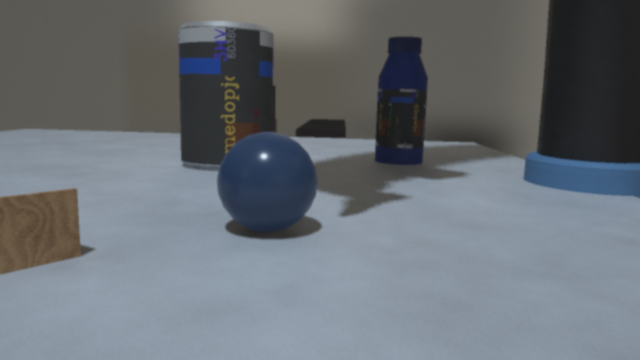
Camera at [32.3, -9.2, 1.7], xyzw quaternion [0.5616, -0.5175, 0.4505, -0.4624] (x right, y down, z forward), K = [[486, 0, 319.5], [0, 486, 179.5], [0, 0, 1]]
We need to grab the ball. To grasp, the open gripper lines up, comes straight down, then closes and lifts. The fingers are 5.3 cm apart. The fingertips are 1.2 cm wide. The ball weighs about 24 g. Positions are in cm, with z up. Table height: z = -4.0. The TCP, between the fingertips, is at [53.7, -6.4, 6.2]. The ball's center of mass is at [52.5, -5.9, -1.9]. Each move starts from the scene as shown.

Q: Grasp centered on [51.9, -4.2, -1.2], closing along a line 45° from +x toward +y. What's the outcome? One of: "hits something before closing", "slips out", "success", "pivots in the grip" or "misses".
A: slips out

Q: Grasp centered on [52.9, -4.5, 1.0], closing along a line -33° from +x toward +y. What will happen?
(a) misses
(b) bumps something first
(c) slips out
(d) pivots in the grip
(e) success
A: a

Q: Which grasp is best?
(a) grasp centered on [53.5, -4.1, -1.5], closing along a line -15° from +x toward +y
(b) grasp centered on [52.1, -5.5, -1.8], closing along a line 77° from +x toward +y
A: (b)

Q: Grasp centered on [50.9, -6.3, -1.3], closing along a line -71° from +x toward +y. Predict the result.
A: It slips out of the fingers as they lift.

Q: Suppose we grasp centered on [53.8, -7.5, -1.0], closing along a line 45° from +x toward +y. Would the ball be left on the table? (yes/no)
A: yes
